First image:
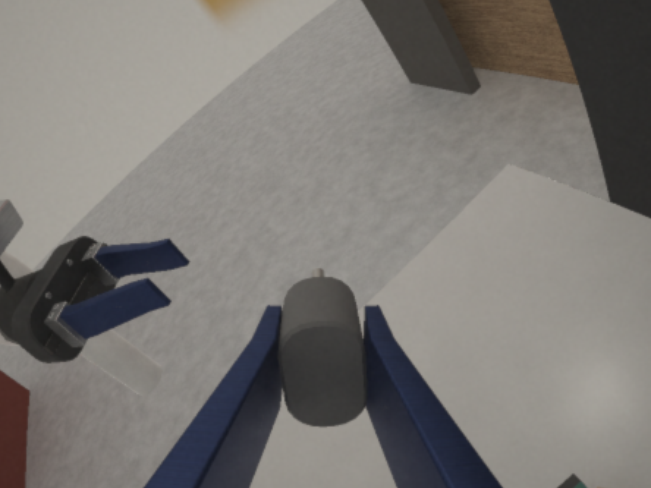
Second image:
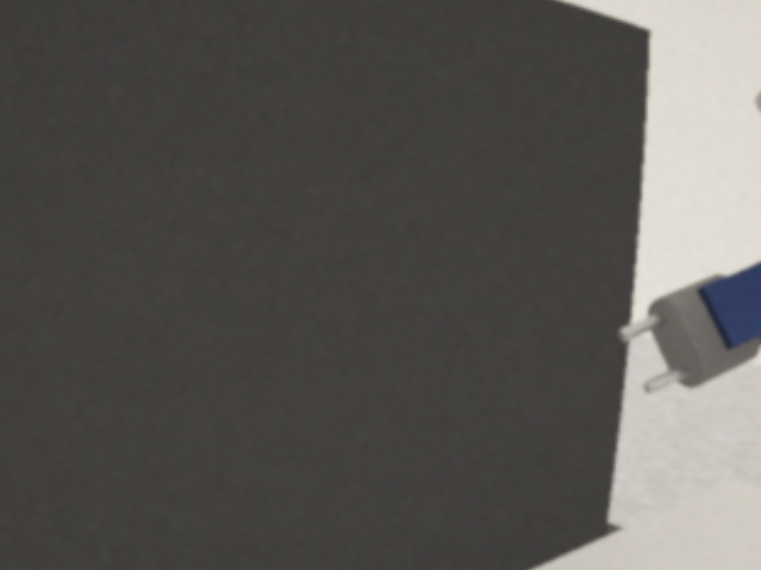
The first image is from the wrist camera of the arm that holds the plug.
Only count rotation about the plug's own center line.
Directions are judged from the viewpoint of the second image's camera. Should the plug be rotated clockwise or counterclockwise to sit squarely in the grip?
Counterclockwise
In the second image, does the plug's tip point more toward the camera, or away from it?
Toward
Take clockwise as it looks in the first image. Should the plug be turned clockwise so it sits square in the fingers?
Yes
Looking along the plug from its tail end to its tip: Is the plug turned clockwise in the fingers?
No
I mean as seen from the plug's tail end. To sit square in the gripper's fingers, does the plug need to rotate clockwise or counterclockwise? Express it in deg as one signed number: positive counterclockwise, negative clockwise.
-5
